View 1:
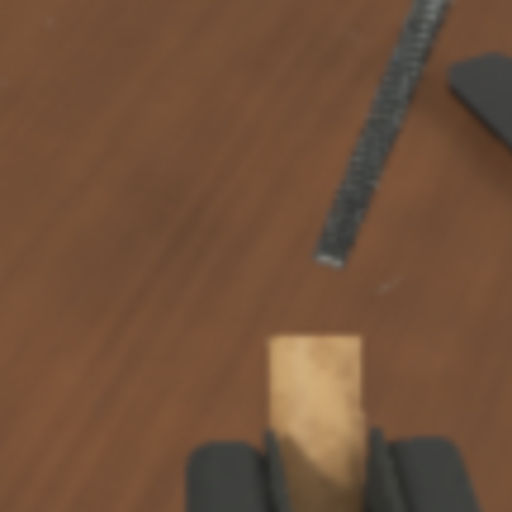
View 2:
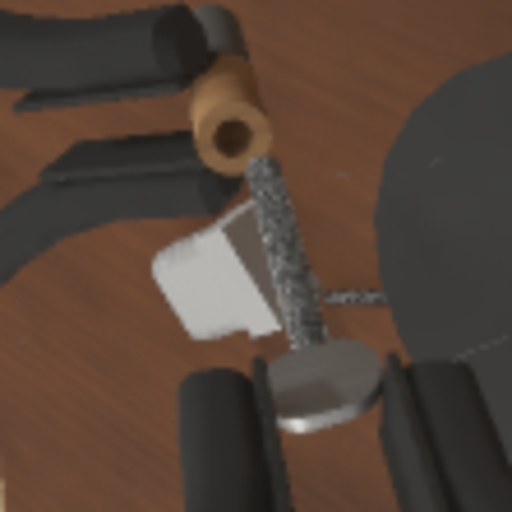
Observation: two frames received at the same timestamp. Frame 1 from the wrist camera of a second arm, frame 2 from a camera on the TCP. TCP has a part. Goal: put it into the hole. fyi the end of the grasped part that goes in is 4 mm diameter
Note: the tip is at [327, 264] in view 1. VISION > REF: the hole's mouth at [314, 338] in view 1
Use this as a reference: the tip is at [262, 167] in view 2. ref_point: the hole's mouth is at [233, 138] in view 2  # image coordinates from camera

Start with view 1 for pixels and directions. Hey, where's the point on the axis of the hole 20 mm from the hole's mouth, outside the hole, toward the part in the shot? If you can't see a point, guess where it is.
[310, 132]

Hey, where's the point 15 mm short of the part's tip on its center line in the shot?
[383, 122]

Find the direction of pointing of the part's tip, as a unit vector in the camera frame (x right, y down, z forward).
[-0.37, 0.93, 0.02]

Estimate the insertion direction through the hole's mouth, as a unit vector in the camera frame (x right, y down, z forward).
[0.02, 1.00, 0.02]

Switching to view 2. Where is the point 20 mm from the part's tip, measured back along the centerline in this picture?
[297, 294]

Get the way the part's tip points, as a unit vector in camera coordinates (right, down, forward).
[-0.12, -0.75, 0.65]

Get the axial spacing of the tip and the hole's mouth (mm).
7.4 mm

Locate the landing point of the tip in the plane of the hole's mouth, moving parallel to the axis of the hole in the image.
[257, 145]

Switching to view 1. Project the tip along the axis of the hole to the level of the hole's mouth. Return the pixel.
[328, 338]

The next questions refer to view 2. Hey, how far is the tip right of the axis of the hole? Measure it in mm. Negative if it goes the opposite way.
+2.5

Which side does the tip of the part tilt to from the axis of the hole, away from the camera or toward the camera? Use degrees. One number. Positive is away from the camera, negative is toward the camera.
-23

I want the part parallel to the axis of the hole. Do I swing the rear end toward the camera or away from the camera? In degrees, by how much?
toward, 23°

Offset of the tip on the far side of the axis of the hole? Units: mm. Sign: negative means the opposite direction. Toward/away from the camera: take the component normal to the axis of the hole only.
+1.6

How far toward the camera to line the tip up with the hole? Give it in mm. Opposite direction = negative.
+1.6

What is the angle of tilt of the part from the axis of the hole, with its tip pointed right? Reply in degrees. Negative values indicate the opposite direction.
-1

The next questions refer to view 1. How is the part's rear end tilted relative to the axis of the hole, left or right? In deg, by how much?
right, 23°

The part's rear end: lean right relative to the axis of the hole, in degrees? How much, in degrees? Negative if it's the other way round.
+23
